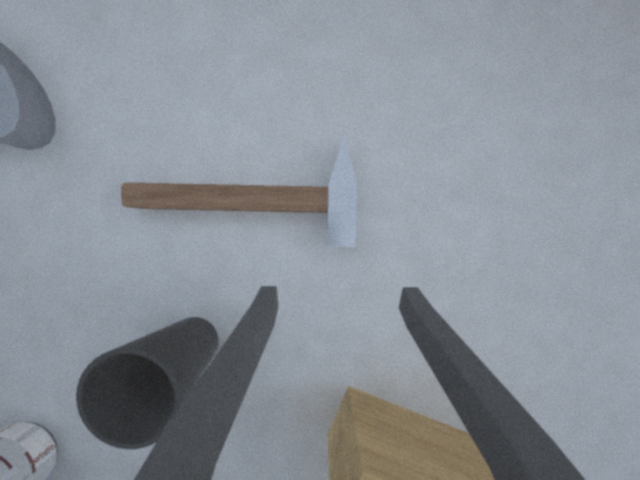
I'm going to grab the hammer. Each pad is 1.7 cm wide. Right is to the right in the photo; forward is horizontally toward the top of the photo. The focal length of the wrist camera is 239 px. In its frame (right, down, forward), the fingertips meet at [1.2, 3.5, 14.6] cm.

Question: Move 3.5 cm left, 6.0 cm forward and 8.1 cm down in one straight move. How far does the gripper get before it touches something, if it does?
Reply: About 8.2 cm

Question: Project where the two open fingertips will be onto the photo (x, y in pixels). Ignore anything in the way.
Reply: [255, 209] and [334, 210]
